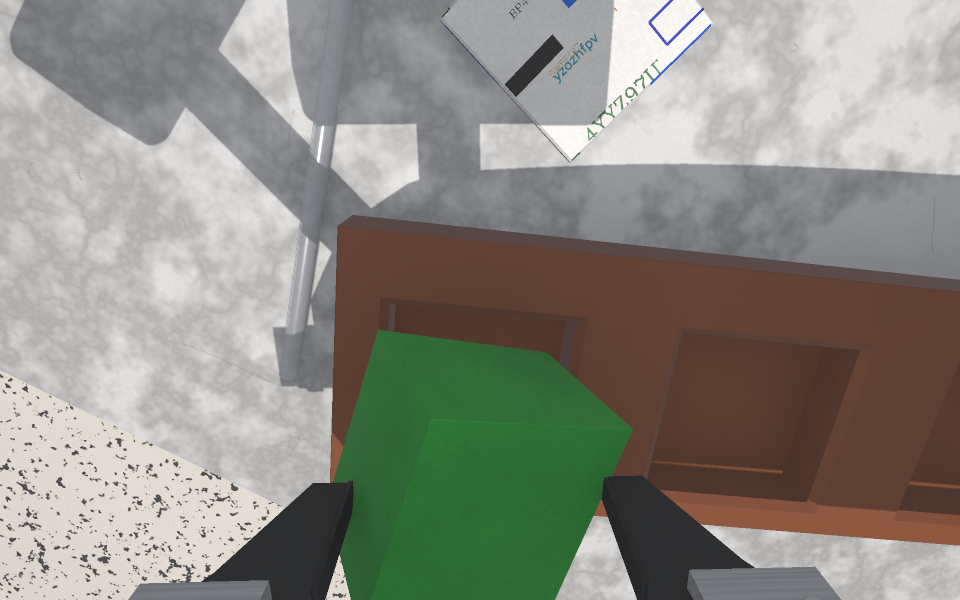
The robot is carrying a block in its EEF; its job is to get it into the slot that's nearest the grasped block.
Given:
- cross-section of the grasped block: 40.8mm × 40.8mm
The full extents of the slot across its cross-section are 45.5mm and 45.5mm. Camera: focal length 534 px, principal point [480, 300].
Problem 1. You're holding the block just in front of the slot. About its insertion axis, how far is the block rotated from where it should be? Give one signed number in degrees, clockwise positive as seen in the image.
+12°
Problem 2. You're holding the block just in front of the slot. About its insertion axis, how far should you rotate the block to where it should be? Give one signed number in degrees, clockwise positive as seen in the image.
-12°
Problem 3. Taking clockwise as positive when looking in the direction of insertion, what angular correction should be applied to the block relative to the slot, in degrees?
-12°
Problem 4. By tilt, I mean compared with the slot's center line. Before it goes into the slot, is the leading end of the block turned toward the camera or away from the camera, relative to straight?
toward
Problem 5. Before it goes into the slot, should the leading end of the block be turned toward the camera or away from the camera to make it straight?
away
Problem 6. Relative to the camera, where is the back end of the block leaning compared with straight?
Away from the camera
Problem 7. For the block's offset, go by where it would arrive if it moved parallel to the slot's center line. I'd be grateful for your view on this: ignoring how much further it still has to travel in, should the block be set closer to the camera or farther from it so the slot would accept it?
farther
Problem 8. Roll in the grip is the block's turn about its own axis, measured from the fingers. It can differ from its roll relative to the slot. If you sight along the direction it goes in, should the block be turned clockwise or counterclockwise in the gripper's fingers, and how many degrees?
Counterclockwise, 21 degrees
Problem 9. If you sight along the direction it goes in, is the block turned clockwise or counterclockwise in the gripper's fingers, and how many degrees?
Clockwise, 21 degrees
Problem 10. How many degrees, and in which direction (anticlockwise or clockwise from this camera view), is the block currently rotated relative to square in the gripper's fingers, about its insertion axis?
21°, clockwise
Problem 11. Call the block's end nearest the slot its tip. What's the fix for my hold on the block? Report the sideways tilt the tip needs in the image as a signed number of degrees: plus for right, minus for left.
24°
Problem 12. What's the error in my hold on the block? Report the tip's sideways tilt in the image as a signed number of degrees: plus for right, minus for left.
-24°
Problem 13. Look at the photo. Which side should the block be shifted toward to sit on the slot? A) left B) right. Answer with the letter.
B
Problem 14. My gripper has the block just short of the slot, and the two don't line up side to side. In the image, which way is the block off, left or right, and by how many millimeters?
Left, 7.6 mm
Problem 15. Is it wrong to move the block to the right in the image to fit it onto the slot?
No
